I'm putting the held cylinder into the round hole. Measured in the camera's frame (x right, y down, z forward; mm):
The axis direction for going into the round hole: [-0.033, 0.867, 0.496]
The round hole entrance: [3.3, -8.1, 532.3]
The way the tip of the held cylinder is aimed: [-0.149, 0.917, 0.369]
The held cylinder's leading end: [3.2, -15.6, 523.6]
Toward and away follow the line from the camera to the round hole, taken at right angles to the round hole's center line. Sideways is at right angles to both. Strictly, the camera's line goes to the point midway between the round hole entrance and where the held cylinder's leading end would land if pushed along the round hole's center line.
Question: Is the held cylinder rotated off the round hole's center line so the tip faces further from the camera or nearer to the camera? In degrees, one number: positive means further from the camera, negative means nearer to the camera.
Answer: -8
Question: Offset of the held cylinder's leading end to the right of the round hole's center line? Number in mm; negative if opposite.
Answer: -0.3
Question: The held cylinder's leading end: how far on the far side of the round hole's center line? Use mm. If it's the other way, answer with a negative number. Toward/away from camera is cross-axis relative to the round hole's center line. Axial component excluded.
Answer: -3.8
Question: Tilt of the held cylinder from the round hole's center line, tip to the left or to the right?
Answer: left
